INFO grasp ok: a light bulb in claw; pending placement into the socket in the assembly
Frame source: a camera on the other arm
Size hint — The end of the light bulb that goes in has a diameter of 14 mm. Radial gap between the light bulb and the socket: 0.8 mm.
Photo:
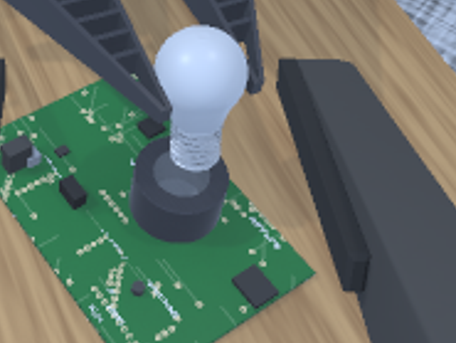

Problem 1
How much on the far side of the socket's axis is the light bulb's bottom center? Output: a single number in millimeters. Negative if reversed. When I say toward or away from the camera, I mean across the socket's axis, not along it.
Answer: 4.9
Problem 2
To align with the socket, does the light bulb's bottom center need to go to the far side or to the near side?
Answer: near side
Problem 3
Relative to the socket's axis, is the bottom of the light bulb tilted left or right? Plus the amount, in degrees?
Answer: right, 6.5°
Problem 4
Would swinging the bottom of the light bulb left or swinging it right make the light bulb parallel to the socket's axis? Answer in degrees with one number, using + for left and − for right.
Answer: 6.5
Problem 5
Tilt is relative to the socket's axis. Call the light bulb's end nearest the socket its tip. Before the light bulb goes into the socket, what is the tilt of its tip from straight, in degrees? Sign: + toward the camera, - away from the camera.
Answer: +7.8°
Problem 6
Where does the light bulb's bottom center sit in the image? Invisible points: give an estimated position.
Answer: [194, 154]
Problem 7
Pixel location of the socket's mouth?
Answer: [181, 172]
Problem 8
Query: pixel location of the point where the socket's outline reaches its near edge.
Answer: [176, 195]
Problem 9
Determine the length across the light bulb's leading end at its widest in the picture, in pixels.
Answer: 49 px
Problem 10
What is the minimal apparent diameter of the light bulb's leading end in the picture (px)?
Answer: 34 px
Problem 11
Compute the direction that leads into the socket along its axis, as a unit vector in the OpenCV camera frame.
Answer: [-0.07, 0.68, 0.73]
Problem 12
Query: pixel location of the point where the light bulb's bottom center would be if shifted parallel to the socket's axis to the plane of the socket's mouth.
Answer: [193, 160]
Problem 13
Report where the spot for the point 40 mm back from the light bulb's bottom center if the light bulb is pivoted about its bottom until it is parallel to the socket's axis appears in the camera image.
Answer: [217, 56]
